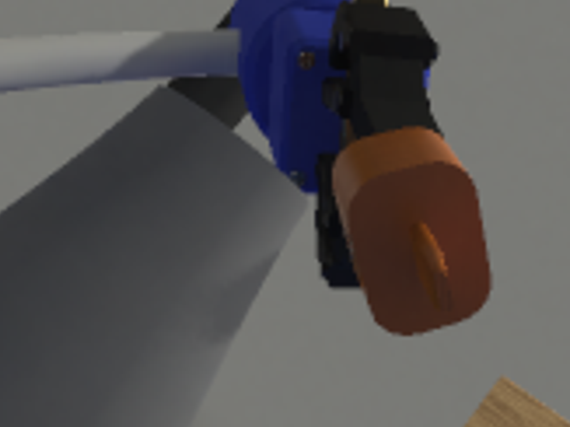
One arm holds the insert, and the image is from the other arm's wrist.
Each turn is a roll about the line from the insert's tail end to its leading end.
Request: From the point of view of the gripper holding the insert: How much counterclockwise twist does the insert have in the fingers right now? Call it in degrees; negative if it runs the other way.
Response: -18.0
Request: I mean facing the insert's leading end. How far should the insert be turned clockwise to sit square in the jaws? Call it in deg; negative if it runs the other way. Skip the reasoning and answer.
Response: 18.0
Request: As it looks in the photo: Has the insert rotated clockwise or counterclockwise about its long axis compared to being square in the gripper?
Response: counterclockwise
